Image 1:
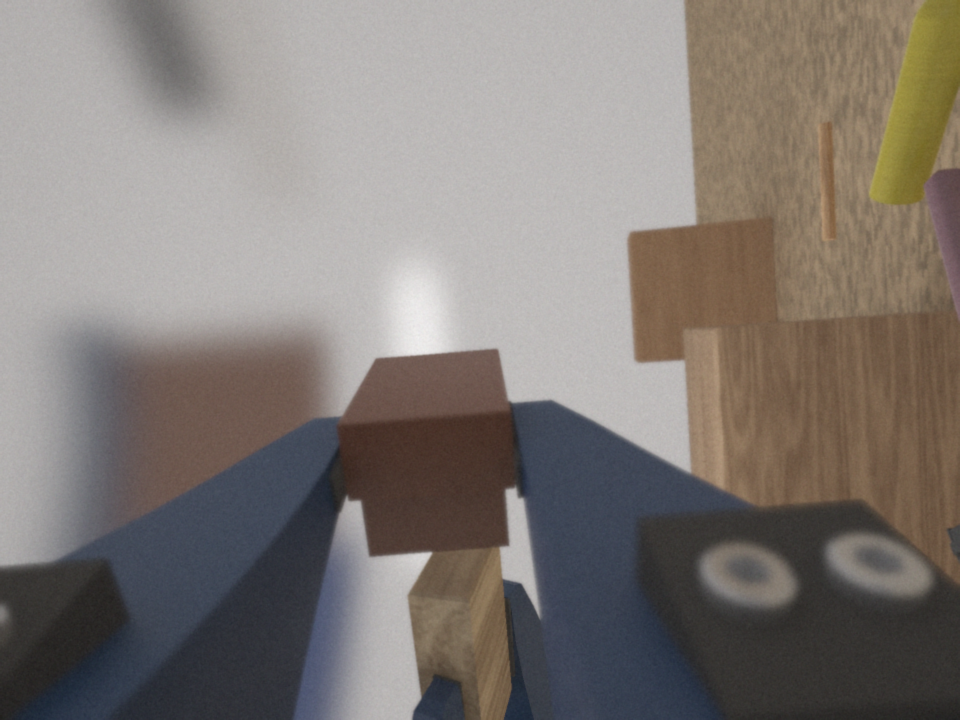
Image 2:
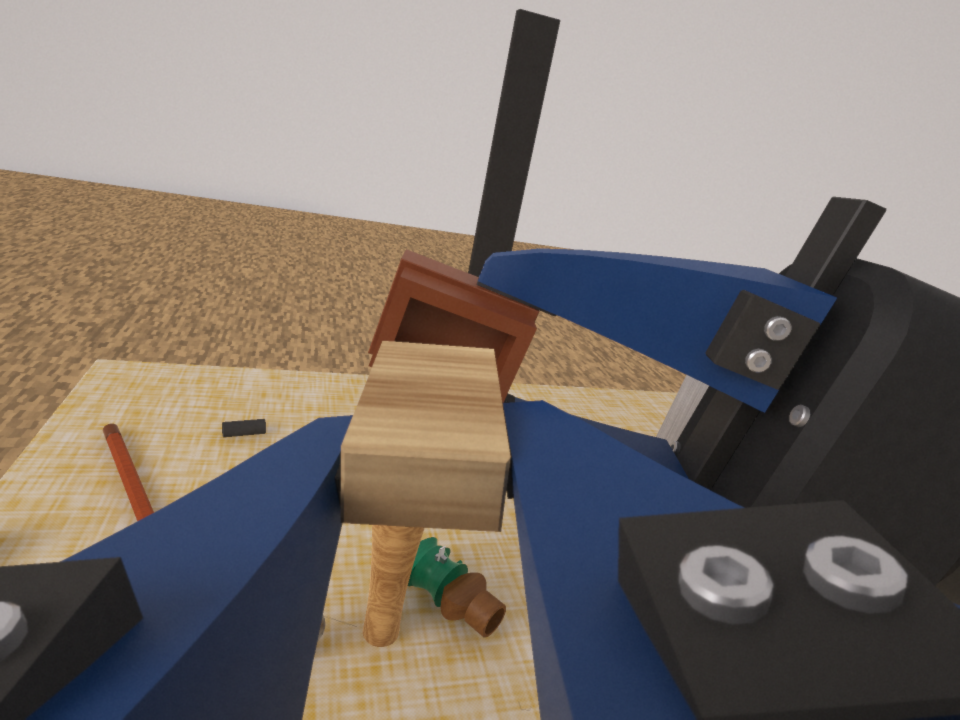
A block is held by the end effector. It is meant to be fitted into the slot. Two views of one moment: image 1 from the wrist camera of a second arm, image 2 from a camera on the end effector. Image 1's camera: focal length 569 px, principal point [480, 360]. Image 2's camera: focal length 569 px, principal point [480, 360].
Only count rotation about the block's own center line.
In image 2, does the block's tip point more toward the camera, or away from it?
away
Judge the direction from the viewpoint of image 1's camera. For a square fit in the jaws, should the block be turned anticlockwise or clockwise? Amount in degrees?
9 degrees clockwise
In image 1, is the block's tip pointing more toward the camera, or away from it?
toward
